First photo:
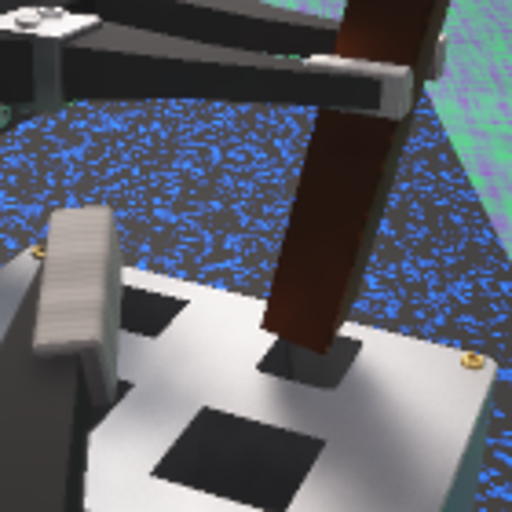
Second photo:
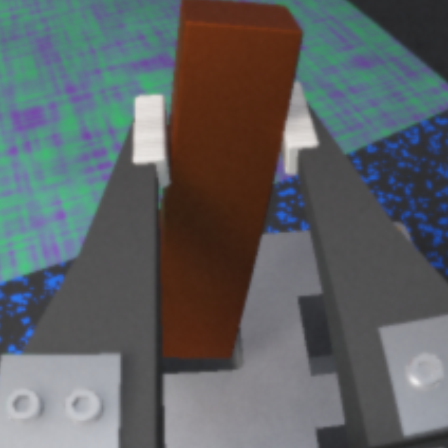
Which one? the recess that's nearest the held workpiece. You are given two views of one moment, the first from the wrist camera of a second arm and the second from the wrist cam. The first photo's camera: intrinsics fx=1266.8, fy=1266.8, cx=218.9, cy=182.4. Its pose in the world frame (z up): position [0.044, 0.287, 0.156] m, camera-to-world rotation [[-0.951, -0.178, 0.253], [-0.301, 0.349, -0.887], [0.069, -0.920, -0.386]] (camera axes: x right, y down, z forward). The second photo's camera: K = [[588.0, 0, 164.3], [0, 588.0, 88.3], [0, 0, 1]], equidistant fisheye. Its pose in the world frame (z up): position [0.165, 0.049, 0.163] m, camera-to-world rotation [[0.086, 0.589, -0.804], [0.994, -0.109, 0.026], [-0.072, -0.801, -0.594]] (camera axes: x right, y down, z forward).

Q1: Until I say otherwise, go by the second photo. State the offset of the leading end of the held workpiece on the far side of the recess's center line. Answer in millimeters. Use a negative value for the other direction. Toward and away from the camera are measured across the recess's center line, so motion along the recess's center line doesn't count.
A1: -2.0

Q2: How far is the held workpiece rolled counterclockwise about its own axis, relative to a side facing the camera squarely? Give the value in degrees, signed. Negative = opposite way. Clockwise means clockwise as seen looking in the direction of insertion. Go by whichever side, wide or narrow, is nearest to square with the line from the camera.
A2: 10

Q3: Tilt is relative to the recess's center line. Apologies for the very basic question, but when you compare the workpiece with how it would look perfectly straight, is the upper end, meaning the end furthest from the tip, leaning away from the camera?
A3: Yes

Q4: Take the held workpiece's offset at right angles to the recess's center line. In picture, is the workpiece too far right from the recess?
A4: No

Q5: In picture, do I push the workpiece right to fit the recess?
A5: Yes

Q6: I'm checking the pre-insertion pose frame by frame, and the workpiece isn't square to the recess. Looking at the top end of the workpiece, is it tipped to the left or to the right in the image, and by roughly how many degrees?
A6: To the right, about 9°

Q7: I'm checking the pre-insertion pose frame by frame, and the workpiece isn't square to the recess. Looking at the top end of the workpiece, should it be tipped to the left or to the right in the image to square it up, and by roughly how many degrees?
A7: To the left, about 9°
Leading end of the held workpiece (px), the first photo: [308, 315]
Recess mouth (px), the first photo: [310, 355]
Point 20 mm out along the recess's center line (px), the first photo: [320, 271]
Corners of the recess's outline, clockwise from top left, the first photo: [289, 321], [366, 341], [334, 392], [252, 370]
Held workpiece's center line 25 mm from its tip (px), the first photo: [335, 223]
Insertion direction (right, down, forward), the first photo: [-0.07, 0.92, 0.39]
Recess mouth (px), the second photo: [198, 343]
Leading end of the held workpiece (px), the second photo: [189, 336]
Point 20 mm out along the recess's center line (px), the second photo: [195, 305]
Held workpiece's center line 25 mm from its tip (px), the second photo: [201, 267]
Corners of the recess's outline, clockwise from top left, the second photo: [154, 318], [238, 313], [244, 369], [154, 374]
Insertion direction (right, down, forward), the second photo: [0.07, 0.80, 0.59]
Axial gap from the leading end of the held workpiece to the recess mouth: 8.0 mm
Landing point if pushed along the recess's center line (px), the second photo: [190, 350]
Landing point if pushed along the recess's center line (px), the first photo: [304, 348]
